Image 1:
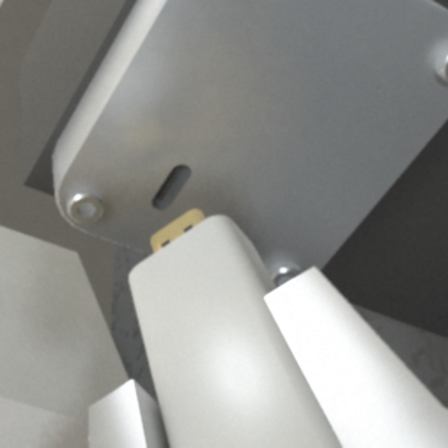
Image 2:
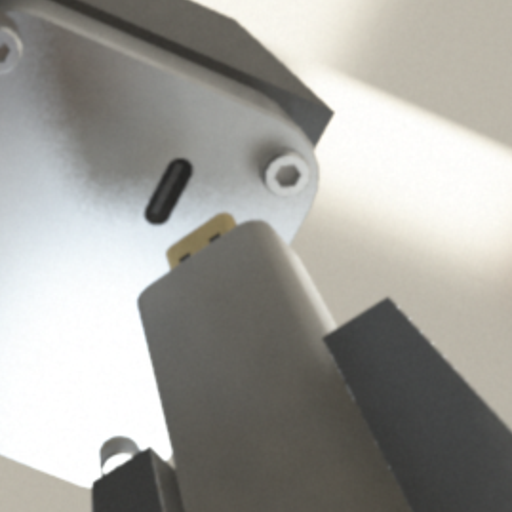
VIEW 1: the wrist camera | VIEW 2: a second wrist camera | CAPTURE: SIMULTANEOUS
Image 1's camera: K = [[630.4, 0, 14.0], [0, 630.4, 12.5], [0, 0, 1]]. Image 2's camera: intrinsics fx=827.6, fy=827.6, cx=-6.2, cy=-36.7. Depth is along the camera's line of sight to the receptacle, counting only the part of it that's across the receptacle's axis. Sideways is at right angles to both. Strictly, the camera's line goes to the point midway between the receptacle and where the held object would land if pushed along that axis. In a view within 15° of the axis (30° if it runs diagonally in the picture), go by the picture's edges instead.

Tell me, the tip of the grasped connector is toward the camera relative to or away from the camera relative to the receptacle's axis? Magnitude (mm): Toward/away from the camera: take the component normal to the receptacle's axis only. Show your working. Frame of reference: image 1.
Image 1: tip at [176, 227], receptacle at [171, 187]
Image 2: tip at [199, 236], receptacle at [168, 192]
Let g be the gap along the axis, d the offset away from image 1's camera, and s the offset to the right in image 1
s ≈ -1.1 mm
In image 1 it looks 5.1 mm out along the axis: 0.65 g + 0.76 d + 0.01 s = 5.1
In image 2 it looks 5.2 mm out along the axis: 0.48 g - 0.87 d - 0.05 s = 5.2
Solving: g = 9.0 mm, d = -1.0 mm
=> Toward, 1.0 mm
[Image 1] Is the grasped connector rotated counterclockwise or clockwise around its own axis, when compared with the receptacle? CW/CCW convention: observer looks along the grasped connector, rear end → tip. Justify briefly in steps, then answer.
Across its tip, its midline runs from [152, 243] to [201, 210]
Matched to the receptacle, that would run from [162, 250] to [191, 203]
So it's rolled about 26° clockwise
=> Clockwise
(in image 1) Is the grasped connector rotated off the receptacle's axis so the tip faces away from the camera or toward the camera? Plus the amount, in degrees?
Away, 6 degrees
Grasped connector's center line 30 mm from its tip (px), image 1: [257, 431]
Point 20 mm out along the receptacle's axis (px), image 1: [209, 294]
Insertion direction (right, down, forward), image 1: [0.00, -0.39, 0.92]
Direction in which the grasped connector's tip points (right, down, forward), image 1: [0.00, -0.30, 0.95]
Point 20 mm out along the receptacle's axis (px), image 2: [213, 295]
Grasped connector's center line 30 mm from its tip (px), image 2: [302, 502]
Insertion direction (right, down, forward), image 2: [0.00, -0.20, 0.98]
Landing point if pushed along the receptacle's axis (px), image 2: [180, 195]
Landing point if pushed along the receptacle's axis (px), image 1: [162, 185]
